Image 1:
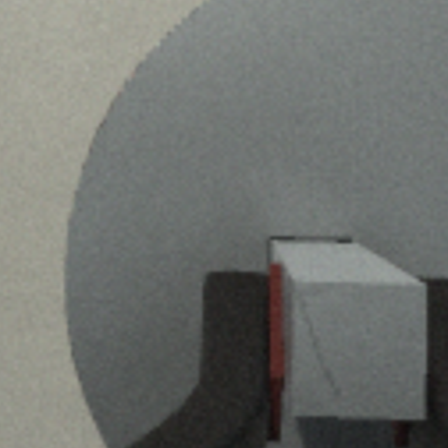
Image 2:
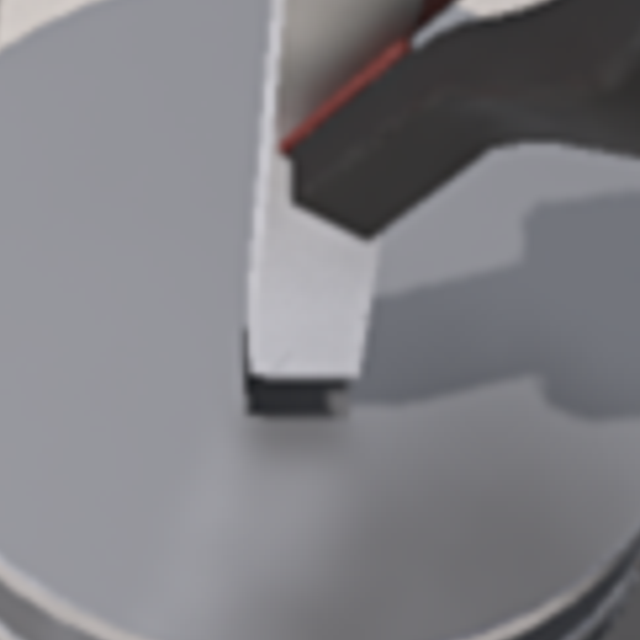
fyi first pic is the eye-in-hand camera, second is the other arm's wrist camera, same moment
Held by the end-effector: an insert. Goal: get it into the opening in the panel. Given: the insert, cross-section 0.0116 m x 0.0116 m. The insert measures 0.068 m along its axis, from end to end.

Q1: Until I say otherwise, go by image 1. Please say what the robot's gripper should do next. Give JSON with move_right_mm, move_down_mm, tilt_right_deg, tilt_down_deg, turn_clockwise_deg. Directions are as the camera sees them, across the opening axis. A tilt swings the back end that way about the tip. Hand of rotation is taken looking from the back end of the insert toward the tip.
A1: {"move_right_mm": 0.0, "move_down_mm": 0.0, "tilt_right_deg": 0, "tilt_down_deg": 0, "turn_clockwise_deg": 0}
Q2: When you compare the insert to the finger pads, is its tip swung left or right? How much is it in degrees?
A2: 0°
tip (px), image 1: (313, 284)
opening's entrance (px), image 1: (310, 279)
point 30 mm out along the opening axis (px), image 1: (324, 299)
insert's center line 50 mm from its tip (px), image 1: (342, 326)
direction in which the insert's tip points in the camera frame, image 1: [0.02, 0.11, 0.99]
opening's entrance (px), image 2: (297, 373)
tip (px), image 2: (302, 331)
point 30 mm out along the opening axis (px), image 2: (318, 203)
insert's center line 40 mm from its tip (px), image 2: (333, 80)
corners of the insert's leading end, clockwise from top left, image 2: (248, 287), (353, 289), (358, 376), (250, 374)
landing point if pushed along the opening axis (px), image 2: (297, 373)
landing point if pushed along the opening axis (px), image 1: (310, 279)
